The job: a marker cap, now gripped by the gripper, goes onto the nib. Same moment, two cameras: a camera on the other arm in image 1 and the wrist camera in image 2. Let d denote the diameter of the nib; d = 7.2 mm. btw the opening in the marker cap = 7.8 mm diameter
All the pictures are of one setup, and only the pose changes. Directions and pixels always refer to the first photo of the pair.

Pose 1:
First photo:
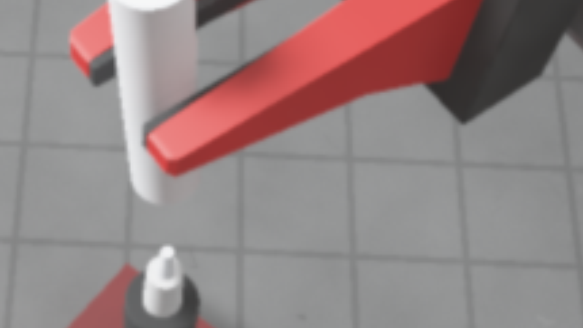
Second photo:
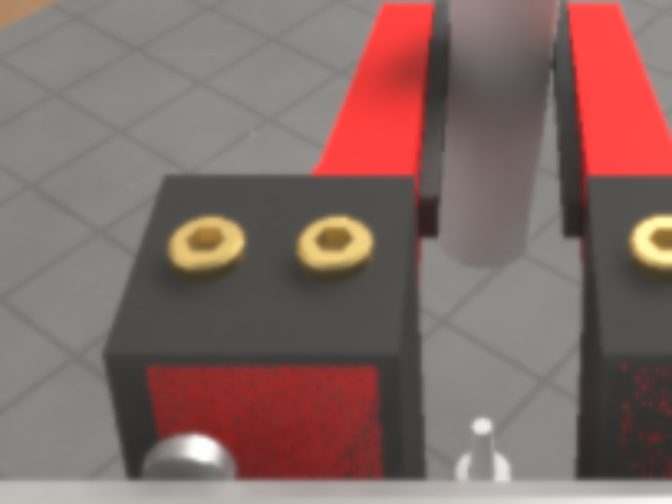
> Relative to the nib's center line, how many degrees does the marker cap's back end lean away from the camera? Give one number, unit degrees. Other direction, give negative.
2.1

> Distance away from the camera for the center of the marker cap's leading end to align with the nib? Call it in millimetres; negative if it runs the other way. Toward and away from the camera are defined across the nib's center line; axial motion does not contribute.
1

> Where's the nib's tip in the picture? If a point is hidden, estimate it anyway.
[167, 252]

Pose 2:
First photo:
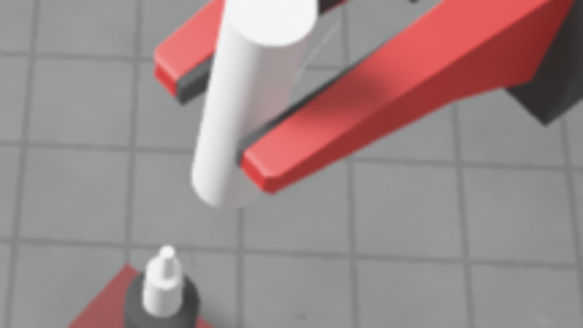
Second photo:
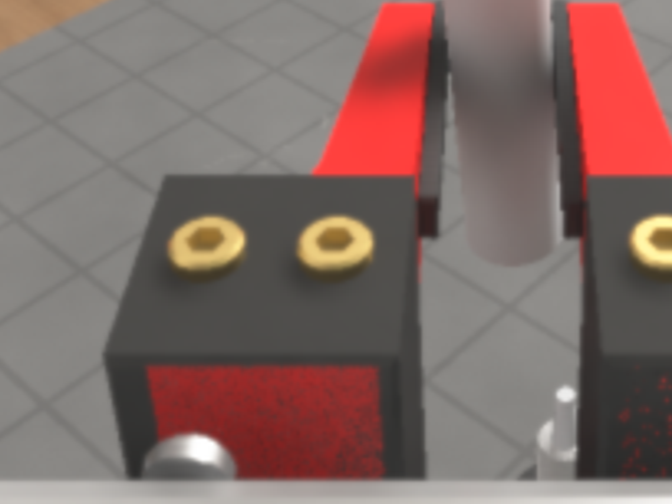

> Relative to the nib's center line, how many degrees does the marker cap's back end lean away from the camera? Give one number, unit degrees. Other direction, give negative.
-3.3

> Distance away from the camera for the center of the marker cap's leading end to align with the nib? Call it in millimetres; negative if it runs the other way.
1

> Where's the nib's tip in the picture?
[167, 252]

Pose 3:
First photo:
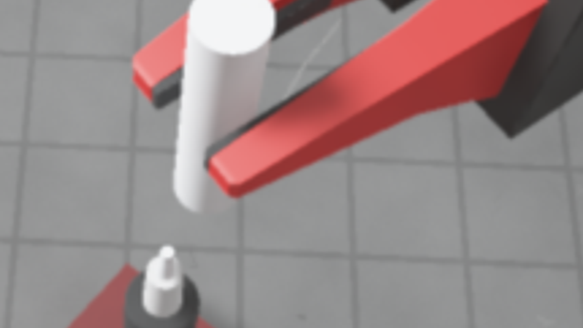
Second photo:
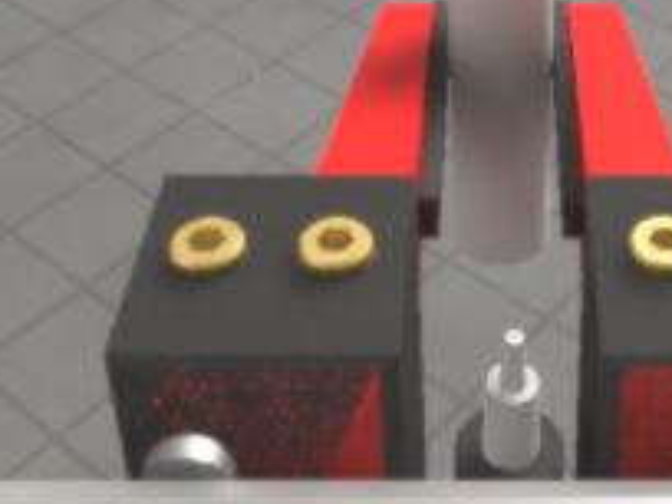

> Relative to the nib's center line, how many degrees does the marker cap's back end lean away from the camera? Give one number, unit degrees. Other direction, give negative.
-2.2

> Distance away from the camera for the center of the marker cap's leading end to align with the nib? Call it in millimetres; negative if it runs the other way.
-2

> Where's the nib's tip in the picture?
[167, 252]
